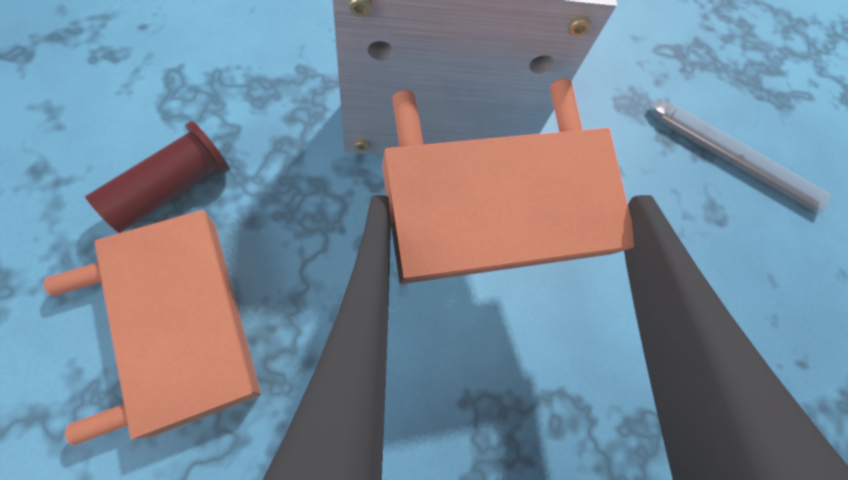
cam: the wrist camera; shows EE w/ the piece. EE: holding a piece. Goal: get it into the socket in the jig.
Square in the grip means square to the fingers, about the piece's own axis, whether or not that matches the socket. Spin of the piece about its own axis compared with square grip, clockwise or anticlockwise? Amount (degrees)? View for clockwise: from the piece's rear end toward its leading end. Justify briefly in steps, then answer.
Across its leading end, its midline runs from [392, 95] to [569, 81]
Square in the fingers, that would run from [392, 101] to [574, 75]
So it's rolled about 8° clockwise
Final answer: clockwise, 8 deg

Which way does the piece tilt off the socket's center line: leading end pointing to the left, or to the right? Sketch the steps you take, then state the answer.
Leading end at [484, 88]
30 mm back along its center line: [507, 215]
If it were straight, that would be at [490, 207]
The difference has a component of 18.0 px to the right
At about 4.78 px/mm, that's 18.0 / 4.78 = 3.8 mm
Its rear end leans asin(3.8 / 30) = 7° that way, so its leading end points to the left
Final answer: left

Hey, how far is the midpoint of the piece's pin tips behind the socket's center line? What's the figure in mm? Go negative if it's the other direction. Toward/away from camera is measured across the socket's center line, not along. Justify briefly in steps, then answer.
Leading end at [484, 88], socket at [462, 57]
Gap along the axis ≈ 6.5 mm
Pushed straight in, it lands at [482, 65]
Its miss has a component of 9.3 px away from the viewer
Scale that way ≈ 3.06 px/mm
Offset = 9.3 / 3.06 = 3.0 mm
Final answer: 3.0

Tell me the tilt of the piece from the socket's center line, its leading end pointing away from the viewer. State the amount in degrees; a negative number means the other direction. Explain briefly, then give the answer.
If it were straight, the piece would be seen about 51° from end-on
It's seen about 64° from end-on
Its rear end leans 64 - 51 = 13° away from the viewer, so its leading end points toward the viewer
Final answer: -13

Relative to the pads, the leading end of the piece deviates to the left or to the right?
left
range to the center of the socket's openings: 11.6 cm
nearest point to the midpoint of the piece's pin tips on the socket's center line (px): [463, 81]
